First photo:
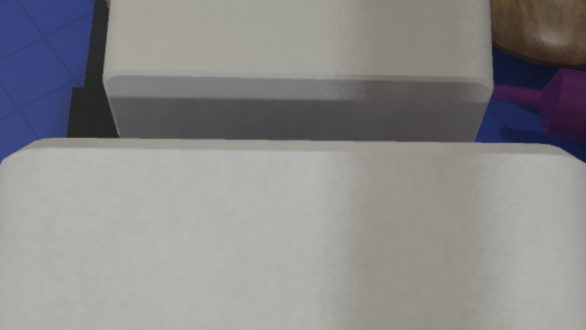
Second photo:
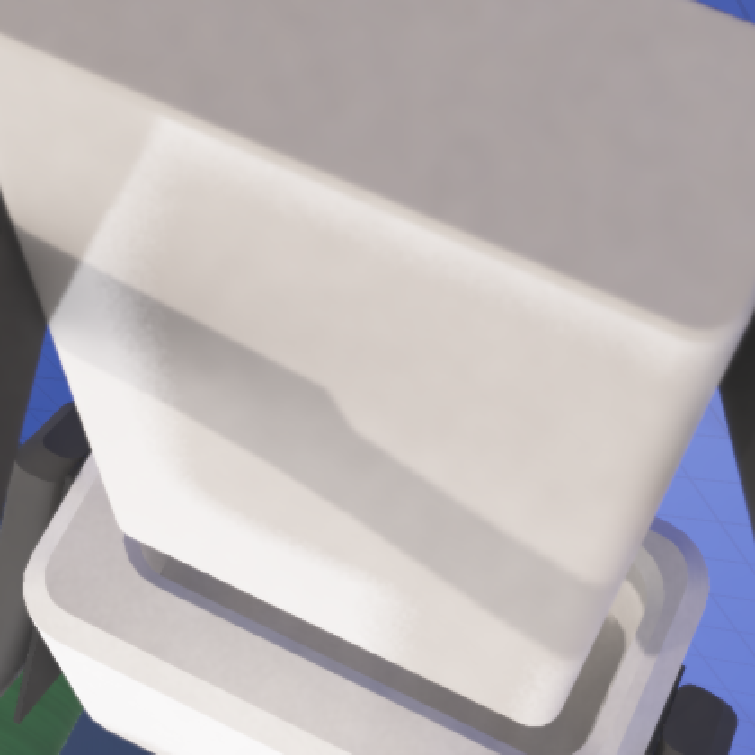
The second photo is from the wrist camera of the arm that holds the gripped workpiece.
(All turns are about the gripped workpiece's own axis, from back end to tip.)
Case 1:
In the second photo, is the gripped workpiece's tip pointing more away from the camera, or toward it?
away

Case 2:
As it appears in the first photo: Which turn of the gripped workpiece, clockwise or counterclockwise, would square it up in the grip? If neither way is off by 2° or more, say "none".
clockwise

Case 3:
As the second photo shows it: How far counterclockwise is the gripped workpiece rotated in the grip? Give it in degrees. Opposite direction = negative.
-25

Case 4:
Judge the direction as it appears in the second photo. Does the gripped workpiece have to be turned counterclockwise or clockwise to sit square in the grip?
counterclockwise

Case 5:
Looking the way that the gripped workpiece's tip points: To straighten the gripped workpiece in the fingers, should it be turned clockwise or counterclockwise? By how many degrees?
counterclockwise, 25°
